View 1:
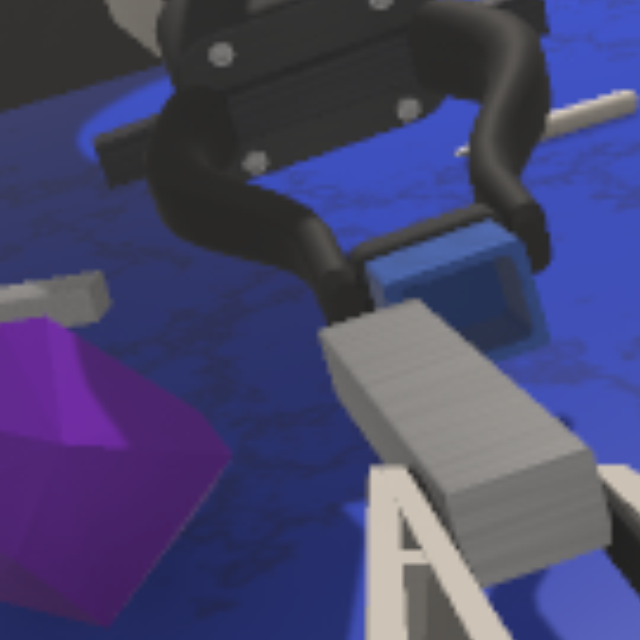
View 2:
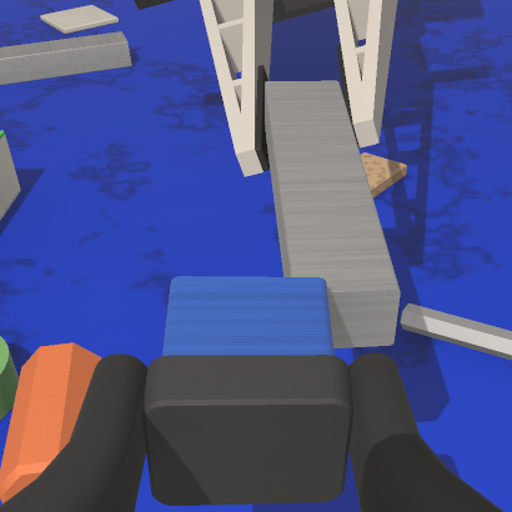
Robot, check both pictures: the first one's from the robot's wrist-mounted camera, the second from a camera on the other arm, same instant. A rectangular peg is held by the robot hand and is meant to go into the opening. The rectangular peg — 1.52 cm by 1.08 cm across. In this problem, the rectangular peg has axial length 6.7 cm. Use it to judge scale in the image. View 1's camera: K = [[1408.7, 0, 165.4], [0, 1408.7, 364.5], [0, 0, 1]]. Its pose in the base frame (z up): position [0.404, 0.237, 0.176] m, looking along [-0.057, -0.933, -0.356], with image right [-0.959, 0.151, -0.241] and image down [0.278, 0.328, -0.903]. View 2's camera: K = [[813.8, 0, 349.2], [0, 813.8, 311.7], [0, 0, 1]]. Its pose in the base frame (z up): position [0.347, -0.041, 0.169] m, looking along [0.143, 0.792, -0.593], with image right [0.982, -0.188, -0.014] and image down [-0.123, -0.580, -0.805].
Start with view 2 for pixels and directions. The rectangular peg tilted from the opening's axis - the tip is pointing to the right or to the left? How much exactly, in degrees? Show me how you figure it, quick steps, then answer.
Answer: Tip at (345, 320)
50 mm back along its center line: (310, 147)
If it were straight, that would be at (323, 143)
The difference has a component of 13.0 px to the left
At about 5.26 px/mm, that's 13.0 / 5.26 = 2.5 mm
Its rear end leans asin(2.5 / 50) = 3° that way, so its tip points to the right
Answer: 3 deg right
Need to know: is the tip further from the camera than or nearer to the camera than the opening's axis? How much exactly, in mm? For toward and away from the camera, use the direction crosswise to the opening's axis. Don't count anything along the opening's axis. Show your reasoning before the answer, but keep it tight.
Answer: View 2: tip at (345, 320), opening at (249, 322)
View 1: tip at (377, 348), opening at (467, 315)
Let g be the gap along the axis, d the offset away from view 2's camera, and s the offset to the right in view 2
s ≈ 13.7 mm
In view 2 it looks 0.3 mm out along the axis: 0.67 g - 0.74 d + 0.06 s = 0.3
In view 1 it looks -5.6 mm out along the axis: 0.33 g + 0.8 d - 0.5 s = -5.6
Solving: g = 0.7 mm, d = 1.3 mm
Answer: 1.3 mm further
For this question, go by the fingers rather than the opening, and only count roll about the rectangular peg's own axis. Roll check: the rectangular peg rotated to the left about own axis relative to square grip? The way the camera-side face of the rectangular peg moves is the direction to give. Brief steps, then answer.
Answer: Across its tip, its midline runs from (293, 323) to (397, 318)
Square in the fingers, that would run from (295, 334) to (396, 306)
So it's rolled about 17° to the right
Answer: No
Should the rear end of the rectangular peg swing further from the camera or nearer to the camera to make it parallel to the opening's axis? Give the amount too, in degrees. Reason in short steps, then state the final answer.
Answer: Tip at (345, 320)
50 mm back along its center line: (310, 147)
If it were straight, that would be at (323, 143)
The difference has a component of 2.3 px further from the camera
At about 4.65 px/mm, that's 2.3 / 4.65 = 0.5 mm
Its rear end leans asin(0.5 / 50) = 1° that way, so its tip points nearer to the camera
Answer: 1 deg nearer
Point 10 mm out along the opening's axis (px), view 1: (484, 332)
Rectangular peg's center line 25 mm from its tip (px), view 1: (421, 397)
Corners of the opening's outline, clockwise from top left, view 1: (397, 293), (513, 253), (536, 336), (422, 375)
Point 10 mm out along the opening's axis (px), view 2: (249, 277)
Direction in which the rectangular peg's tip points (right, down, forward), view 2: [0.14, 0.65, -0.75]
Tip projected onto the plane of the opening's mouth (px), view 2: (345, 323)
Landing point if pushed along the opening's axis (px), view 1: (376, 347)
